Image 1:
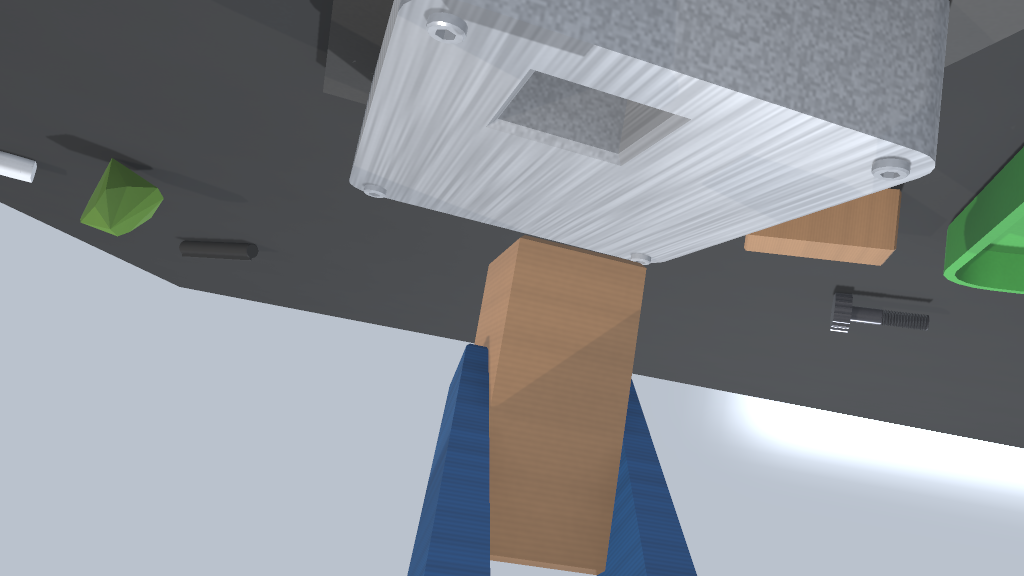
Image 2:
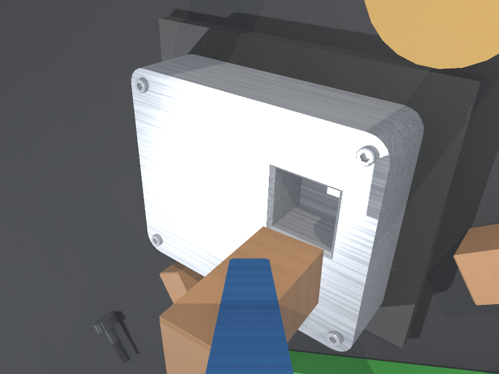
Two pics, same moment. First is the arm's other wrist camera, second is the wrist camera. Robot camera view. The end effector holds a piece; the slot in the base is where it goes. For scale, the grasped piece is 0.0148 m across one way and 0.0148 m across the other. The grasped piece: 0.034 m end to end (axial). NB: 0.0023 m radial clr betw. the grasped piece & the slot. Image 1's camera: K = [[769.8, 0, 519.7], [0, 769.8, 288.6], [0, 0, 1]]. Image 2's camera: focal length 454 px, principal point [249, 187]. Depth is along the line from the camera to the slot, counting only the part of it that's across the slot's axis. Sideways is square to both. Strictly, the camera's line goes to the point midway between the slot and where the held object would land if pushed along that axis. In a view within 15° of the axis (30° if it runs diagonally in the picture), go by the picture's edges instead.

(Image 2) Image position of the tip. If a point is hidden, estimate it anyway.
[292, 263]
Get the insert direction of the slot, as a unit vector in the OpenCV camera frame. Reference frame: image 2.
[0.60, -0.40, 0.69]
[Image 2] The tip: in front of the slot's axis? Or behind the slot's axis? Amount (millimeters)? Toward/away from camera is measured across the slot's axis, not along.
In front, 8 mm
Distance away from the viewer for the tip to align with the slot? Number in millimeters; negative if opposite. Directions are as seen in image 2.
+8
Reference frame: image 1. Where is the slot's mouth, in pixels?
[581, 123]
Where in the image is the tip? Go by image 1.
[563, 261]
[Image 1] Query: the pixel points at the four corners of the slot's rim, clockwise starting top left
[536, 75], [678, 119], [617, 161], [496, 126]
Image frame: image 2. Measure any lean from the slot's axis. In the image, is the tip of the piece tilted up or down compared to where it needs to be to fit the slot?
up
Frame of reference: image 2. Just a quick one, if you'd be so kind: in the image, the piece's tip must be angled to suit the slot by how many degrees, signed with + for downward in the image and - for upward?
+2°
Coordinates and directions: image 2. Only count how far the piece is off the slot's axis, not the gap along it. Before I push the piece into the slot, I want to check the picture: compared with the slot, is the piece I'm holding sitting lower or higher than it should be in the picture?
lower
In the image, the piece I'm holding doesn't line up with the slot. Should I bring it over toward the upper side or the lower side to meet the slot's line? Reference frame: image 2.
upper
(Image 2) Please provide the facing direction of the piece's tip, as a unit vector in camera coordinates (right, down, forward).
[0.57, -0.41, 0.71]
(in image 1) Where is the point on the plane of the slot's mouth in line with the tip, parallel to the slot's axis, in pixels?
[594, 89]
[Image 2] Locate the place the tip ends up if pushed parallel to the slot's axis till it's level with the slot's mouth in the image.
[338, 218]
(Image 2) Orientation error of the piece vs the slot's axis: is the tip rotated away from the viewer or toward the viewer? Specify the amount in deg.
Away, 1°
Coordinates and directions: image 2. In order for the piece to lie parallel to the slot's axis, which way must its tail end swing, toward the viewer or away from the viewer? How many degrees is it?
Away, 1°
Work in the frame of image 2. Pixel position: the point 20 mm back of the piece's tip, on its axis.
[239, 318]
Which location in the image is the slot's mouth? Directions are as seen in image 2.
[301, 212]
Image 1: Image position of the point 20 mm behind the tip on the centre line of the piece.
[536, 430]
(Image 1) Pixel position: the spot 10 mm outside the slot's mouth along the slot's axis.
[569, 192]
